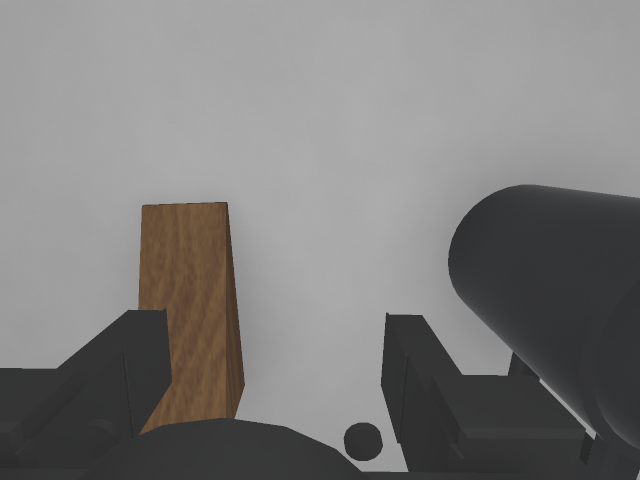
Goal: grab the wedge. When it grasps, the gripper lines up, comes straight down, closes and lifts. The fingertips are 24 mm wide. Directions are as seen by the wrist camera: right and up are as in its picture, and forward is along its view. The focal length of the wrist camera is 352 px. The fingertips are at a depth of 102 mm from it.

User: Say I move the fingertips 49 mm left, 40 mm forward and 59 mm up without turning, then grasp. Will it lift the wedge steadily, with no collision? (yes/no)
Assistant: no

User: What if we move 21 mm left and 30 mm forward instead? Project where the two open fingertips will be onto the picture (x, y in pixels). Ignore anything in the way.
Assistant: [148, 321] and [313, 324]

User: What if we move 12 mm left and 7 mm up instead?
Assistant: [128, 323] and [342, 326]

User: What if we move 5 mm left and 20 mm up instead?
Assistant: [151, 277] and [365, 281]

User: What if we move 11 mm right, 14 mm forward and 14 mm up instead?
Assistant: [221, 290] and [408, 294]
